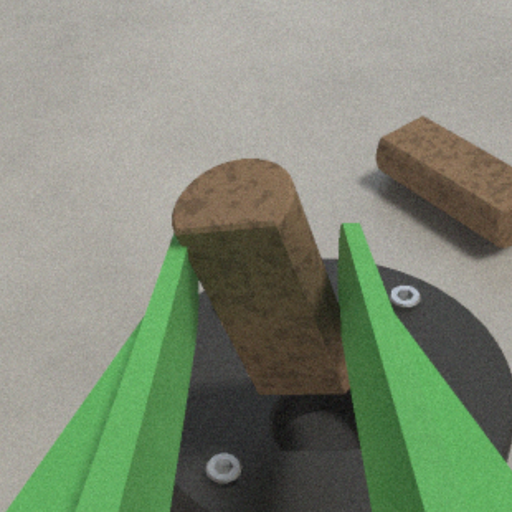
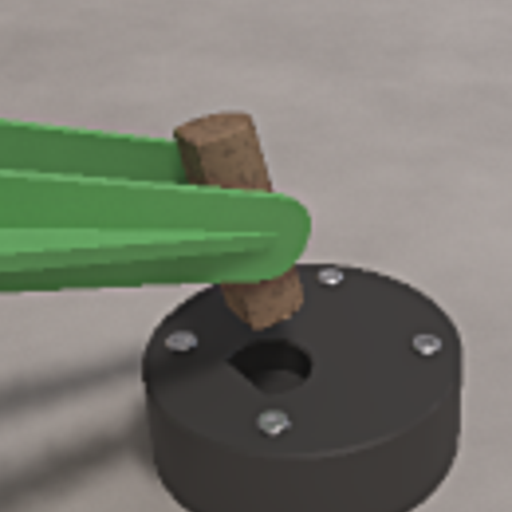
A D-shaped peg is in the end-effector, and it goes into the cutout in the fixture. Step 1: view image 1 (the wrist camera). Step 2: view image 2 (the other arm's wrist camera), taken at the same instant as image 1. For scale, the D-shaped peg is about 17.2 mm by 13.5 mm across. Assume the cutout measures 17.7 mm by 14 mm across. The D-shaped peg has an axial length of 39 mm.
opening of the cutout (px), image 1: (324, 422)
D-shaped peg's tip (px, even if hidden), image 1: (306, 370)
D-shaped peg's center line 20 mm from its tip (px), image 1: (271, 292)
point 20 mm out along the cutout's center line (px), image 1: (325, 341)
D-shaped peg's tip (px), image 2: (262, 310)
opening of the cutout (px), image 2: (267, 365)
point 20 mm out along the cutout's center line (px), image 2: (262, 283)
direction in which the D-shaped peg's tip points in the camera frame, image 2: [0.21, 0.89, 0.40]
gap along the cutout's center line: 11.5 mm
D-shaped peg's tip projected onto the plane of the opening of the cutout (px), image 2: (266, 355)
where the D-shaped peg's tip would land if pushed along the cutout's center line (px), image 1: (307, 415)
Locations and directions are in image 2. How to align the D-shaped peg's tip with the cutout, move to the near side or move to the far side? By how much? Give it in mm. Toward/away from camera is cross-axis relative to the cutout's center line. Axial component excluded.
3.4 mm to the near side
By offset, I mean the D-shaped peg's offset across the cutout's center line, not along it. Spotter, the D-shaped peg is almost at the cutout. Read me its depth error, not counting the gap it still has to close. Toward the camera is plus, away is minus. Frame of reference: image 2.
-3.4 mm
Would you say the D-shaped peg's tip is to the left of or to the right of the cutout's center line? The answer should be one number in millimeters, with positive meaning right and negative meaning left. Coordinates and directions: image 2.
-0.2
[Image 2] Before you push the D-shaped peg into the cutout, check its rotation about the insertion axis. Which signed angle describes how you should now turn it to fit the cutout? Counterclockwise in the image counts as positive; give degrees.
+10.6°
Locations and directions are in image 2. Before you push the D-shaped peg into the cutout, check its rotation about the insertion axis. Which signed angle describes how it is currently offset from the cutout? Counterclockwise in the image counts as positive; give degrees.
-10.6°
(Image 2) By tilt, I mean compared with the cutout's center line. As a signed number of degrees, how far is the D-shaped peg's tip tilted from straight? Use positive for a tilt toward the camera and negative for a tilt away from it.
+9.7°
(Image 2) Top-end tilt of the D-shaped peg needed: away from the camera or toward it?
The top end needs tilting 9.7° toward the camera.
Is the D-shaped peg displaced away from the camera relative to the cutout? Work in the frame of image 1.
Yes
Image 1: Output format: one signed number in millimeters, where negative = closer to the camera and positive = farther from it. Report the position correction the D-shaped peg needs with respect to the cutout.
-1.5
